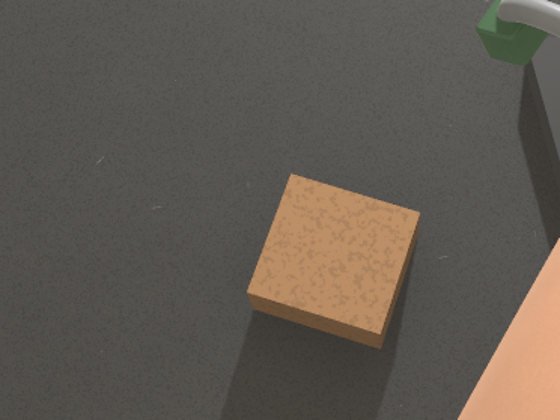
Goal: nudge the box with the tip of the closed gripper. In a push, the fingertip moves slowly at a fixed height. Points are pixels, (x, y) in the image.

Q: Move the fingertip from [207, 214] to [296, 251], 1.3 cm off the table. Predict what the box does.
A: It slides along with almost no turn.
